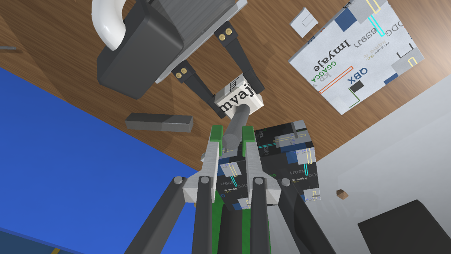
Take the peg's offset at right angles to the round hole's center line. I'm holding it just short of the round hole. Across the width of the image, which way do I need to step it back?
To the left.
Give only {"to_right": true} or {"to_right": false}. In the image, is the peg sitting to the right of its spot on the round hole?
{"to_right": true}
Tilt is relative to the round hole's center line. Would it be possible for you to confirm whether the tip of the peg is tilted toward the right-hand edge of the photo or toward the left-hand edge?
It is tilted toward the right-hand edge.
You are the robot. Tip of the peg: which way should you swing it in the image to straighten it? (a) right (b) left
b
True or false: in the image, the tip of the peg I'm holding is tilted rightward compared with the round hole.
True
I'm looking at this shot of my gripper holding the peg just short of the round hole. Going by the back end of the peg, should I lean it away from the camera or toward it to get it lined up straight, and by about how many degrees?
Away from the camera, 9.6°
